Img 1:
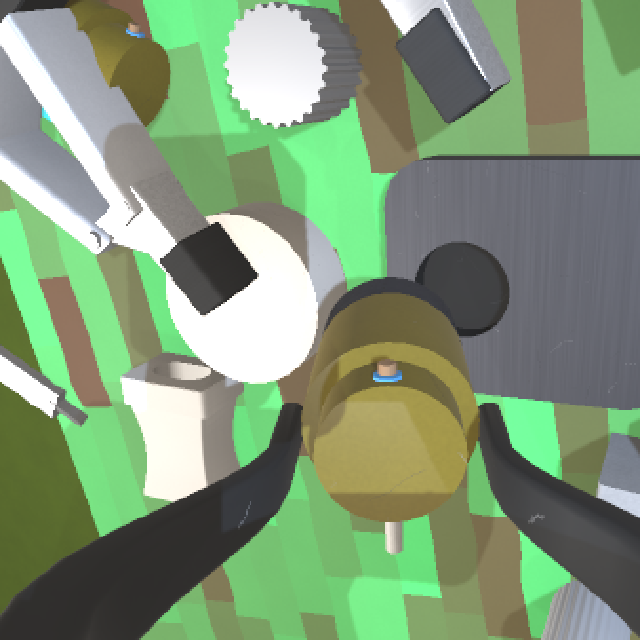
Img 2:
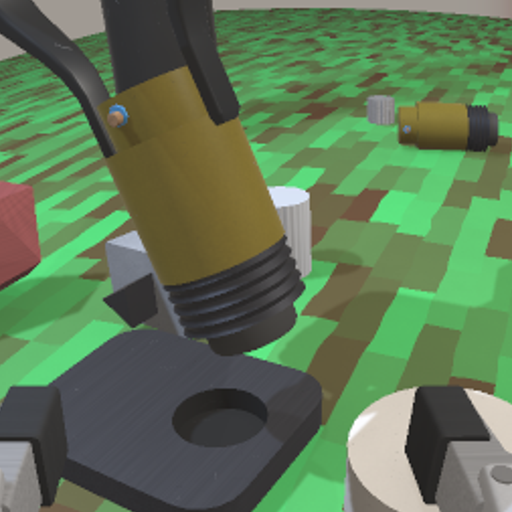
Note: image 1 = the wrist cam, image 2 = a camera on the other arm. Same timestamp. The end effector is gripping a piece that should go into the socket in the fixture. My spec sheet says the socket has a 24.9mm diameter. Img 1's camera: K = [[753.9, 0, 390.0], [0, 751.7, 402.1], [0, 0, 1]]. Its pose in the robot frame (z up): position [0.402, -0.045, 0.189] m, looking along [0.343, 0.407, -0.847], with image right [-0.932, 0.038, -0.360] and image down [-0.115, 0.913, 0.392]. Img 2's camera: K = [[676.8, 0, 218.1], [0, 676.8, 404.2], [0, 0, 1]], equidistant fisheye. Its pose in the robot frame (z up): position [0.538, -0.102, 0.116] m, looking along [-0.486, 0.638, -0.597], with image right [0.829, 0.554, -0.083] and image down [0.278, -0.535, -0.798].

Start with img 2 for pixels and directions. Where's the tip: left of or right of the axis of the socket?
Right
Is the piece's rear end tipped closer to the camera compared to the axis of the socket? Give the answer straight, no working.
No
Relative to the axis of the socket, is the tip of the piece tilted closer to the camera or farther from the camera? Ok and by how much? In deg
12° closer
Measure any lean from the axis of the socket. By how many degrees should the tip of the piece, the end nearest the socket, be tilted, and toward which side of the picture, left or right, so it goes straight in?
18° to the left
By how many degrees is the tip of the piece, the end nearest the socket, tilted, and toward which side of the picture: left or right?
18° to the right
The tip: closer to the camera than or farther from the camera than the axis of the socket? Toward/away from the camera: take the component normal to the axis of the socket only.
Closer
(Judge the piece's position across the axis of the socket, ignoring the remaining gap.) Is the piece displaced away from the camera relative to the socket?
No
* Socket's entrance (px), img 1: (461, 290)
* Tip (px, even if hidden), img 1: (390, 334)
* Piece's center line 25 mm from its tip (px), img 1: (390, 372)
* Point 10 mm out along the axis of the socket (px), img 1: (449, 301)
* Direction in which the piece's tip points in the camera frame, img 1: [0.00, -0.40, 0.92]
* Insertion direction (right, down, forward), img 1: [0.36, -0.39, 0.85]
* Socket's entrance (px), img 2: (219, 416)
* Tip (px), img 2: (255, 334)
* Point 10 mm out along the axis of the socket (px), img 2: (216, 384)
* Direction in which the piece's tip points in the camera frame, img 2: [0.38, 0.84, 0.39]
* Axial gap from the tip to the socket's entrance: 25.1 mm
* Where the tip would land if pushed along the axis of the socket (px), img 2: (260, 418)
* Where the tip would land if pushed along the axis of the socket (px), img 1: (425, 303)
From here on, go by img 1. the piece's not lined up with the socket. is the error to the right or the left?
to the left
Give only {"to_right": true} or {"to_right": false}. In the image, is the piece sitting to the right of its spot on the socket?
{"to_right": false}
